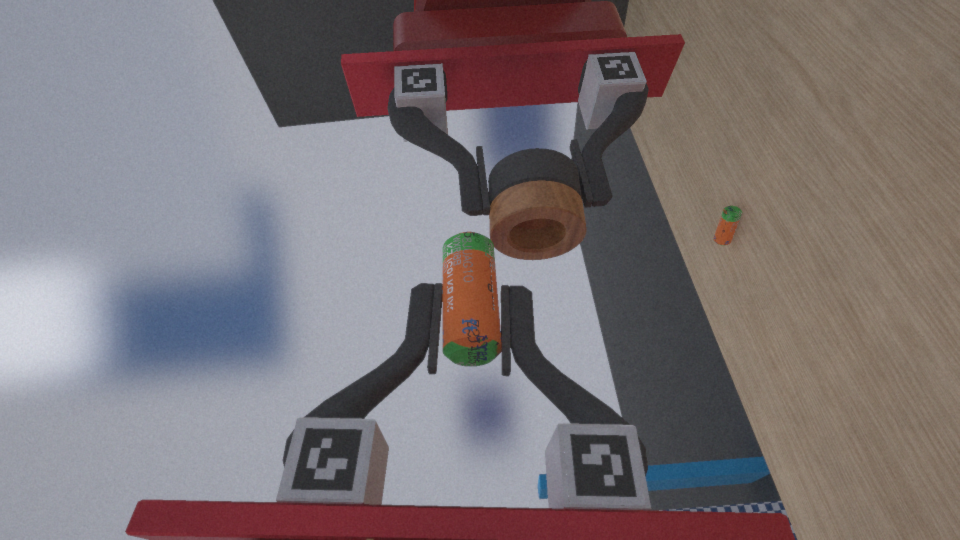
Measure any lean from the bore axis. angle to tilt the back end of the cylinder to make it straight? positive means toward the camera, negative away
-6.3°
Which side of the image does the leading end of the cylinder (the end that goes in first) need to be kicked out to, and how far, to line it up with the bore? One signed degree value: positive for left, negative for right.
-2.4°
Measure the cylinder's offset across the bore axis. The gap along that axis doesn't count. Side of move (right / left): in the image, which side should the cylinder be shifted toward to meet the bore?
Right
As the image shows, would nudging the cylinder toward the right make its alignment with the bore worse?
No
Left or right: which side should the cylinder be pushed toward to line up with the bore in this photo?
right
